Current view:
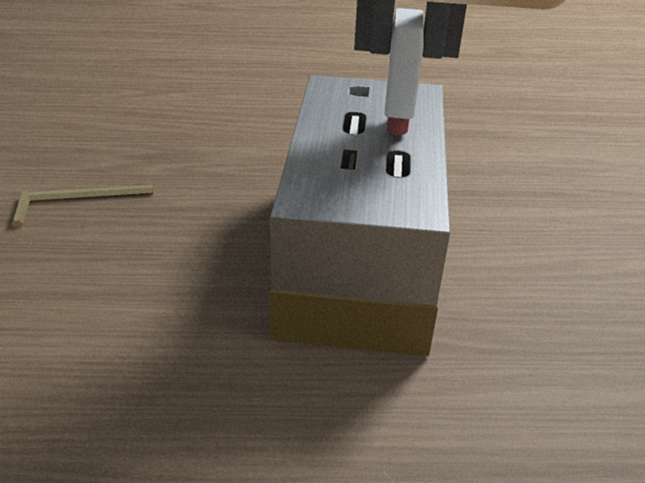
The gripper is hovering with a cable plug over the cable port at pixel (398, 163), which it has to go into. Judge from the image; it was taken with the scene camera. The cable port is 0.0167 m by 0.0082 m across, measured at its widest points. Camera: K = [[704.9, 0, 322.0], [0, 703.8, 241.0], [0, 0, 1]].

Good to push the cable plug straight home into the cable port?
No. Shift the cable plug 2 mm right and 23 mm to the near side. Then slide it straight in.
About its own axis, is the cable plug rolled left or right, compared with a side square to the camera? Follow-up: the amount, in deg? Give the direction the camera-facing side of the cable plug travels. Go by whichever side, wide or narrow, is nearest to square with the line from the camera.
Right, 2°
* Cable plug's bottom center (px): [397, 123]
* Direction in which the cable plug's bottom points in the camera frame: [-0.03, 0.78, 0.63]
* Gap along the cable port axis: 2 mm
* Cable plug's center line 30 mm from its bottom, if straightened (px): [406, 43]
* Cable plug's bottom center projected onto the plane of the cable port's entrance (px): [397, 129]
